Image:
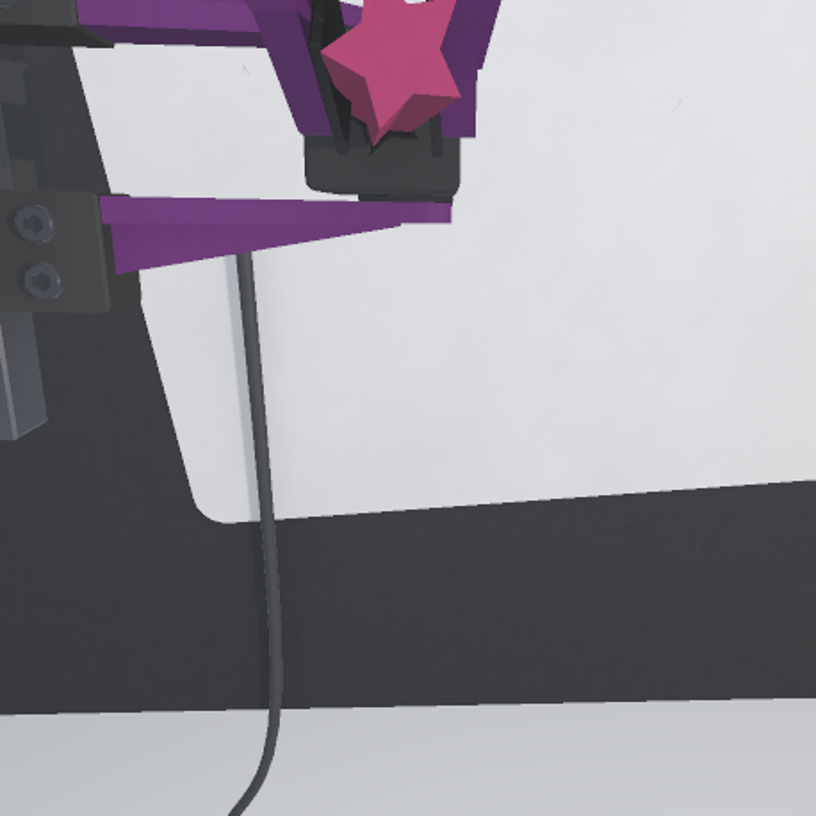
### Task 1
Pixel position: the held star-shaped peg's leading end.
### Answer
[381, 110]
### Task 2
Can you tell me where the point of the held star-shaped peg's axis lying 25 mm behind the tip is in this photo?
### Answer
[385, 95]
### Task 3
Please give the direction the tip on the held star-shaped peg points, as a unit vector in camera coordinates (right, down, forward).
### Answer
[-0.13, -0.34, 0.93]
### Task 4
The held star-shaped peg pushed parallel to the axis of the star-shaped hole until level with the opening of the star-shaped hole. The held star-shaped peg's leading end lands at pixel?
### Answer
[381, 111]
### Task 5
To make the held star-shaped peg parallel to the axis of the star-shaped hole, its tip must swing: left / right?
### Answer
right
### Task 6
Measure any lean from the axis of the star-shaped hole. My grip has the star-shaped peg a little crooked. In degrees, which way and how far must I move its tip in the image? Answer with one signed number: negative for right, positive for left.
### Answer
-6°
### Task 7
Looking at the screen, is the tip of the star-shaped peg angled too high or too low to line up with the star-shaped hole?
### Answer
Too high
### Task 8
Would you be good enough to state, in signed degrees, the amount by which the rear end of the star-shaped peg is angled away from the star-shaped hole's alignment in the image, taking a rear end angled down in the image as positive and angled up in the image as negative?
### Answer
+3°
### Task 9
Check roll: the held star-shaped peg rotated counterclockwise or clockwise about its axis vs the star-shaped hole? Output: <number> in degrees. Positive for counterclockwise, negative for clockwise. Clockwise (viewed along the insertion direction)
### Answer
+3
